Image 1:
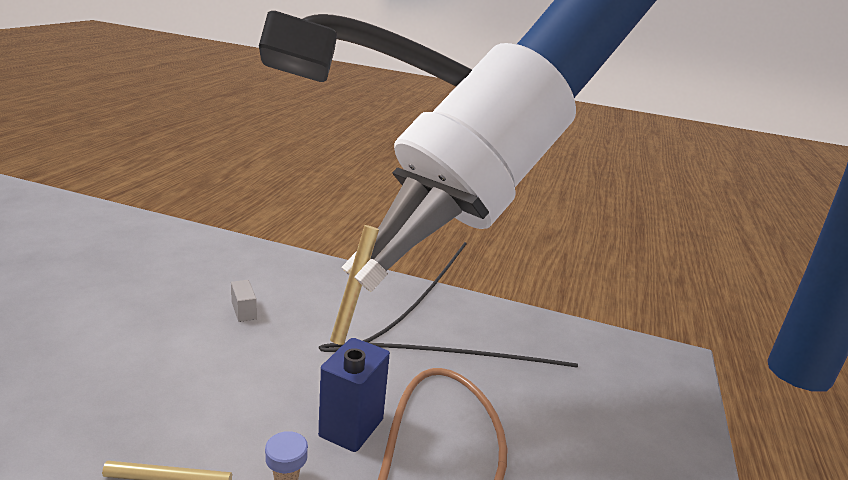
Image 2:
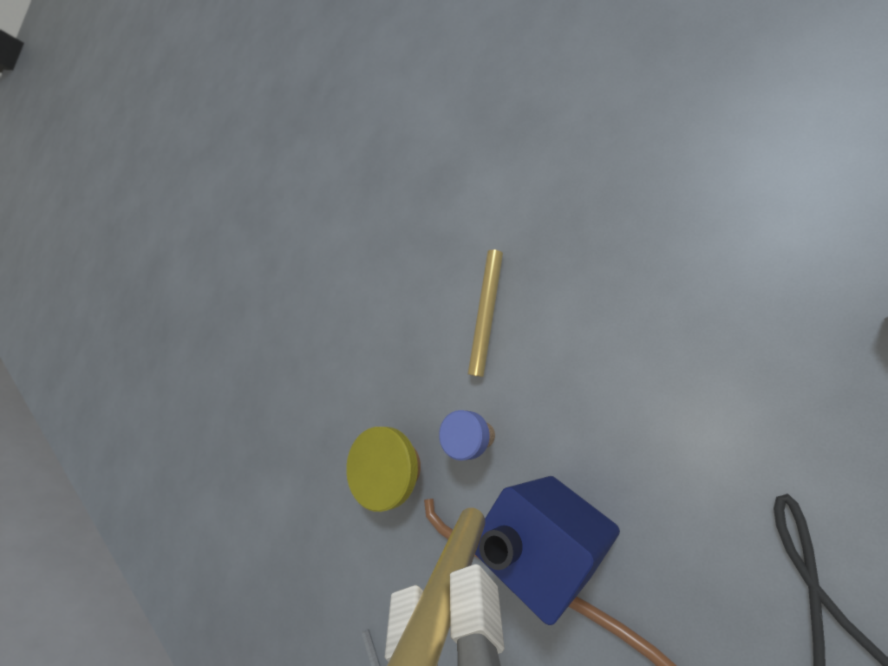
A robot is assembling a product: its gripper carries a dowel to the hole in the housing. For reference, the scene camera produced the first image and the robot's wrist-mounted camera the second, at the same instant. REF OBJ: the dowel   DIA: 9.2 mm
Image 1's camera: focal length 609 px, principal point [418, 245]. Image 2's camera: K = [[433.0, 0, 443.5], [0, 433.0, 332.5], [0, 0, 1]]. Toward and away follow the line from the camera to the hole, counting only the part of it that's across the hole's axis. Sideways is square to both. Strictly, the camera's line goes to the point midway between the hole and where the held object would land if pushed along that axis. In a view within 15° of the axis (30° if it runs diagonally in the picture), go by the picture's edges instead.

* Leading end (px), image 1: [337, 341]
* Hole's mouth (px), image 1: [354, 354]
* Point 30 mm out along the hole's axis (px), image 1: [357, 314]
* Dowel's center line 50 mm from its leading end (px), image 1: [360, 264]
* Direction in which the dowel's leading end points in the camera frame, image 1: [-0.30, 0.94, 0.14]
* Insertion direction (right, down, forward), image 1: [-0.10, 0.89, 0.44]
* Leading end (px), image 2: [472, 520]
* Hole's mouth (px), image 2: [495, 549]
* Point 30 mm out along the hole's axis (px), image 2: [456, 571]
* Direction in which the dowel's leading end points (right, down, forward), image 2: [0.25, -0.03, 0.97]
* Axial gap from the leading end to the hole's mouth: 12.6 mm
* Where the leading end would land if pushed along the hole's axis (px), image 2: [487, 514]
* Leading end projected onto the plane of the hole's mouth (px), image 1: [336, 358]
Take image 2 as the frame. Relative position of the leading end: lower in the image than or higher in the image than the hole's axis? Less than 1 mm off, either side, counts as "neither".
Higher
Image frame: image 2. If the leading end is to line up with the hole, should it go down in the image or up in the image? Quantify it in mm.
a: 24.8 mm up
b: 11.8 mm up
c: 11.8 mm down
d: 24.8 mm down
c
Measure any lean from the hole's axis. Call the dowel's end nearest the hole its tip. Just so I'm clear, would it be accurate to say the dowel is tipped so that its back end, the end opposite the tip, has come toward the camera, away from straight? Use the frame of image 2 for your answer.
Yes
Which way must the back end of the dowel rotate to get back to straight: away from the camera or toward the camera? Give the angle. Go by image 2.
Away from the camera, 7.4°
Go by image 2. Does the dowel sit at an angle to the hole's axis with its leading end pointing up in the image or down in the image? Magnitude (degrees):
Up, 19.8°
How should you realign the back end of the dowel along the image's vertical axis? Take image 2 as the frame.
Tilt it up
